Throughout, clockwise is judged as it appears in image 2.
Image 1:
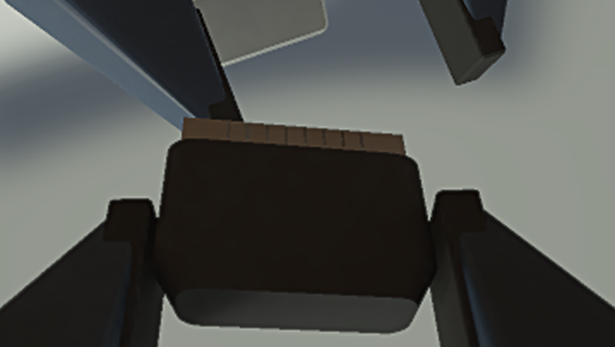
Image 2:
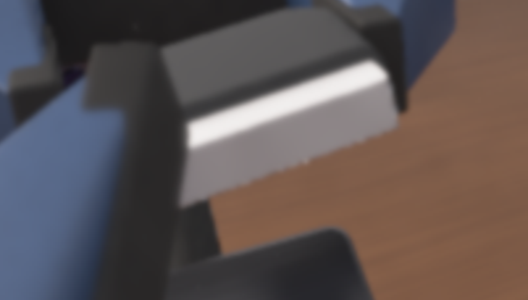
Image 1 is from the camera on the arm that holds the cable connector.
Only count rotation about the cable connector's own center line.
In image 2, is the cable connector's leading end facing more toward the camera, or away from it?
Toward
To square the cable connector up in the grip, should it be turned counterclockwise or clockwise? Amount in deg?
Clockwise, 8 degrees
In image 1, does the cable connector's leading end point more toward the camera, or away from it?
Away
